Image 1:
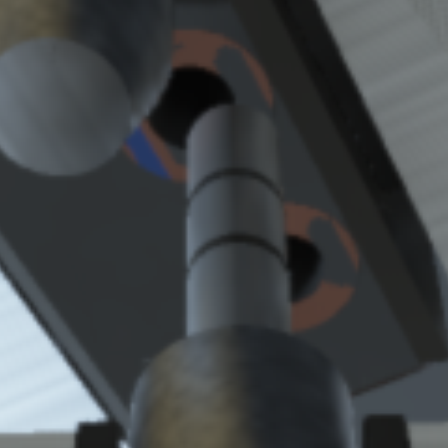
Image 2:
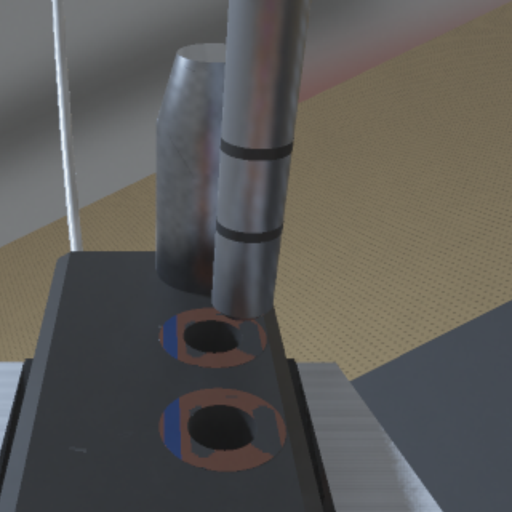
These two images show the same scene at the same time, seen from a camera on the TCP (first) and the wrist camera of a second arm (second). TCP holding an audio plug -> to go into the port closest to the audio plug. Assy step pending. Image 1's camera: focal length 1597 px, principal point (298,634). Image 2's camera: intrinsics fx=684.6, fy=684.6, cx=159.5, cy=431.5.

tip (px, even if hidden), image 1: (234,139)
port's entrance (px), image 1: (190,108)
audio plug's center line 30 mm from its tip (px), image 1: (241,415)
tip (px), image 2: (241,309)
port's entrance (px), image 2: (212,336)
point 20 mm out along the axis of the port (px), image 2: (223,150)
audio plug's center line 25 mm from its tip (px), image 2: (266,39)
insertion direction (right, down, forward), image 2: [0.00, 0.75, 0.66]
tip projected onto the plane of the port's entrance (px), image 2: (238,343)
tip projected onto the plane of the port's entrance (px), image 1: (233,108)

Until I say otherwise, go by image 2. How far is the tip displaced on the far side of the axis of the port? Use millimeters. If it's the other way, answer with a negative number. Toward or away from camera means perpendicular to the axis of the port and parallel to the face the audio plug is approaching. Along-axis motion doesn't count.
-1.0

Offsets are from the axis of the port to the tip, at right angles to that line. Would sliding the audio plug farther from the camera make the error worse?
No

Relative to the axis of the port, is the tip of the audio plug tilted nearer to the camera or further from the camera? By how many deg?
0°
